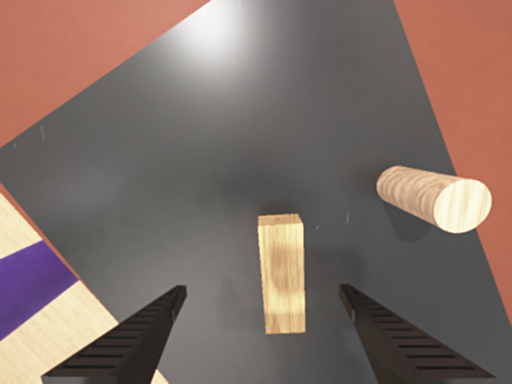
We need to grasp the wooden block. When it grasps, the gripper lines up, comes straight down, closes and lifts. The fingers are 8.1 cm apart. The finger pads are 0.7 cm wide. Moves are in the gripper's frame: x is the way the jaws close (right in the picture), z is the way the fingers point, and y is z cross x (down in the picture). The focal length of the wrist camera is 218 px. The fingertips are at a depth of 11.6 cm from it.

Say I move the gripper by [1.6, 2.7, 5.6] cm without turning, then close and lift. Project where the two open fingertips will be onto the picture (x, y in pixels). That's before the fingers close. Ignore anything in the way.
[232, 272] and [332, 271]

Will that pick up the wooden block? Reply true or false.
true
